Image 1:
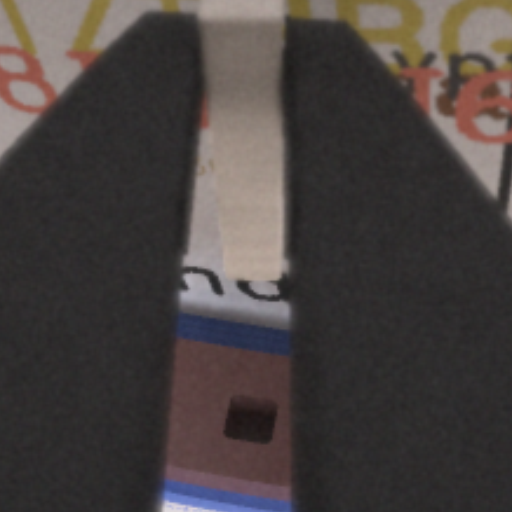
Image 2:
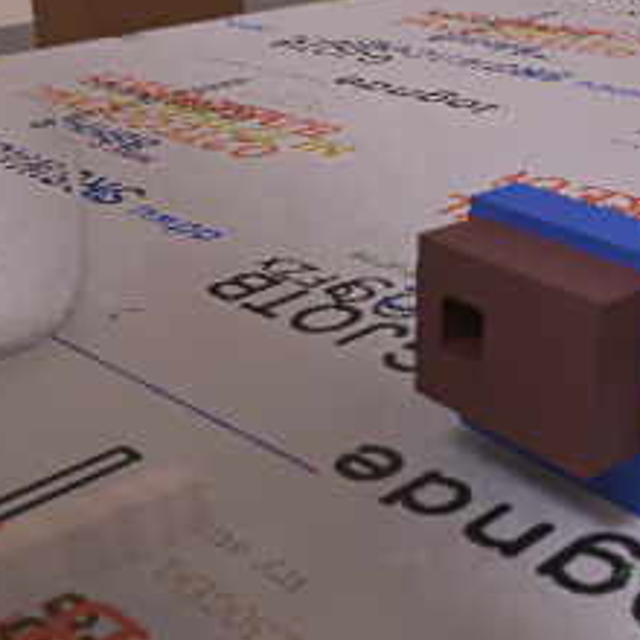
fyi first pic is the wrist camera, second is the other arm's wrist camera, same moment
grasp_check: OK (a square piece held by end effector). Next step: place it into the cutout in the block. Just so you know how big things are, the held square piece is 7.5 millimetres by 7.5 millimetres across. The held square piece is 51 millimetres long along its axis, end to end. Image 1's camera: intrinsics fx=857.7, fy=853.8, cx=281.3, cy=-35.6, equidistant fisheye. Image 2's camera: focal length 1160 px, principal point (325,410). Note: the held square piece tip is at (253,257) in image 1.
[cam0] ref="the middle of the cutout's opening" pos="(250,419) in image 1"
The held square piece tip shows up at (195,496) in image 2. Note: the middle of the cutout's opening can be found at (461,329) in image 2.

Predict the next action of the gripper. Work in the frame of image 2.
Roll the square piece 9 degrees clockwise, as seen from its back end. Shift the square piece 8.3 mm toward the top of the picture and 5.3 mm toward the viewer. Then push it straight in.

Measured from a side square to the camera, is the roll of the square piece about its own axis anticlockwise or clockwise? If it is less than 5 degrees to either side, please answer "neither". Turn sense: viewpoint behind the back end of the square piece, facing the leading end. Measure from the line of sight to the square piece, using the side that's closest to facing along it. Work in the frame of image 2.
Clockwise

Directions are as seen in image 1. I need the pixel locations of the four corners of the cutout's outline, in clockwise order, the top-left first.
(231,393), (279,401), (270,445), (222,436)

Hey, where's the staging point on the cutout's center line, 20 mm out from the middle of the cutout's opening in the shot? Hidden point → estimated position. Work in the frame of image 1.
(247,382)

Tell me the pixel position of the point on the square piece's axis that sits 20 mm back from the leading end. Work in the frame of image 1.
(249,178)

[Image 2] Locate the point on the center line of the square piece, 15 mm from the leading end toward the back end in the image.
(86,539)

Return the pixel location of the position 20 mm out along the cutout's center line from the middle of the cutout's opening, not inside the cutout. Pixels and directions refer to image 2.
(350,369)

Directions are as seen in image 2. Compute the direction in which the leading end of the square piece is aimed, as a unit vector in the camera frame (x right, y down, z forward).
[0.79, -0.30, 0.53]

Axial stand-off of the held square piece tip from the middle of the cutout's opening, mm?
44.7 mm

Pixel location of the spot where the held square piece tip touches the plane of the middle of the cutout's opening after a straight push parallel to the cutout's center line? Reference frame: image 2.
(459,392)

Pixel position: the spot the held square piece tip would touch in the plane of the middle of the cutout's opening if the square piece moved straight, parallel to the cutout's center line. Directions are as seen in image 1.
(259,369)
